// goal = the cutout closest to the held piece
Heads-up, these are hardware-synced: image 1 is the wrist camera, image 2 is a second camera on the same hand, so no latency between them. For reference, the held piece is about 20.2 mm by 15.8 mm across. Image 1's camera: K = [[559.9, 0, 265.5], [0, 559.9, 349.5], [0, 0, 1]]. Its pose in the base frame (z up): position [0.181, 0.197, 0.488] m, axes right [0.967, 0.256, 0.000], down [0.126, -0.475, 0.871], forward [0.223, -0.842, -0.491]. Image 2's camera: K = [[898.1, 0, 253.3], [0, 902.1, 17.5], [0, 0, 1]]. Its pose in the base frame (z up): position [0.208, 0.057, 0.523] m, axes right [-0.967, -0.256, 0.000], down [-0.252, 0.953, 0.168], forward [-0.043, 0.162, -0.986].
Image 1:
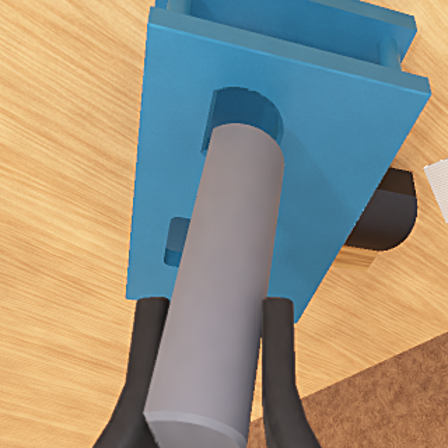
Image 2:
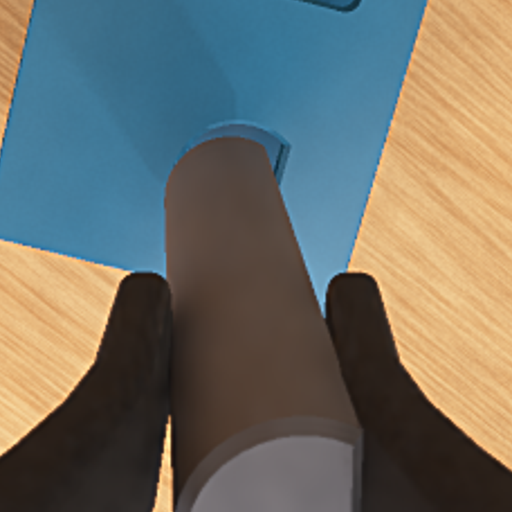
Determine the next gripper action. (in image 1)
Swing the held piece's tail end 6 degrees right, pivoting on its tip. Turn it 15 degrees clockwise, as seen from its tail end. Move the held piece 2 mm left and 1 mm to the near side. Then push it straight in.
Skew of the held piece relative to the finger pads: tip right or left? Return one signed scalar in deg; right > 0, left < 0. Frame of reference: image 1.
6
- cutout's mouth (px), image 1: [235, 129]
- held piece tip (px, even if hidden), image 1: [241, 158]
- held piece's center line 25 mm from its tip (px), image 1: [225, 239]
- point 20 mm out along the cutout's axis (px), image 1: [233, 192]
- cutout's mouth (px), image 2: [237, 184]
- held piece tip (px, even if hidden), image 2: [227, 194]
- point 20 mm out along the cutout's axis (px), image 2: [235, 232]
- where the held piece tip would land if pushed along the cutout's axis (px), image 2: [229, 177]
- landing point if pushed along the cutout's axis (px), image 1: [242, 134]
